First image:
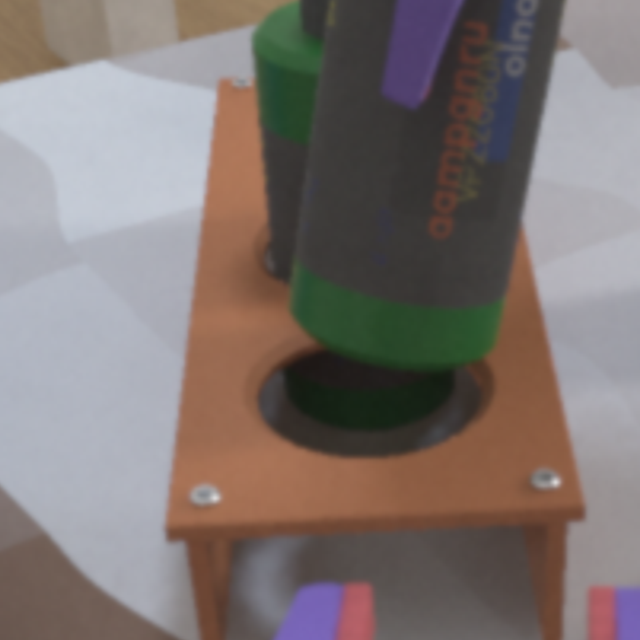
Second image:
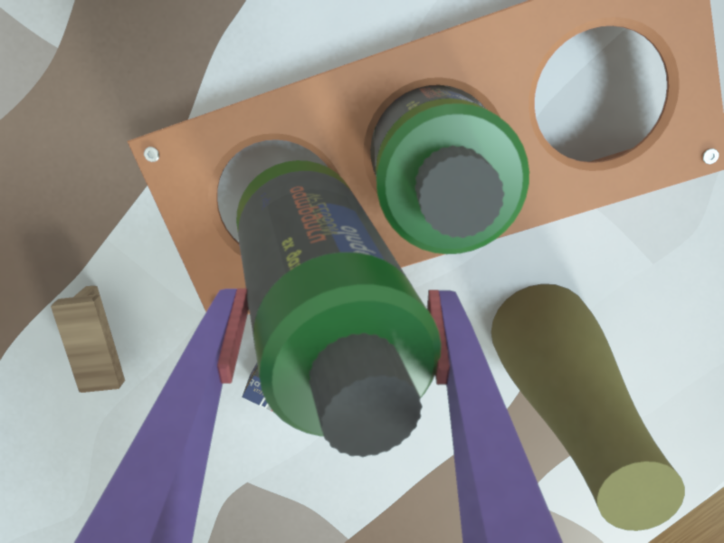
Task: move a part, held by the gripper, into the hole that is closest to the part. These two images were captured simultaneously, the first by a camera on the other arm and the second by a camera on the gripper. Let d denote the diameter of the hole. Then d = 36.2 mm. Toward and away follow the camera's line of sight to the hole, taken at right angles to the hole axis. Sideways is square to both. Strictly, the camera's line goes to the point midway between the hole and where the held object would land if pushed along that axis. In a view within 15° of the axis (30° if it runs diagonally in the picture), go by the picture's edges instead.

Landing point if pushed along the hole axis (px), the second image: (299, 210)
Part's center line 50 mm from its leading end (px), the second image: (330, 306)
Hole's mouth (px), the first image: (370, 385)
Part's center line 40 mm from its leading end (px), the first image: (434, 84)
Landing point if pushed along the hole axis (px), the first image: (393, 366)
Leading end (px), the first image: (391, 334)
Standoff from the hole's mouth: 6.1 mm
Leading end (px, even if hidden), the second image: (296, 216)

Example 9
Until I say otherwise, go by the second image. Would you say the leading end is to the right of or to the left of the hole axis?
Right

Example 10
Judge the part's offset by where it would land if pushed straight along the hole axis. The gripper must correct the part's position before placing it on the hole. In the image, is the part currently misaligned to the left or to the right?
To the right
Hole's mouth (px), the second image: (277, 203)
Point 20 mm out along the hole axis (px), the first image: (364, 275)
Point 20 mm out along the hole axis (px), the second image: (266, 222)
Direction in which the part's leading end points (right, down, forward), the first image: [-0.20, 0.88, 0.43]

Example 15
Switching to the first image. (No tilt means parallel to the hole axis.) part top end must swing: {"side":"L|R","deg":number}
{"side":"L","deg":11}
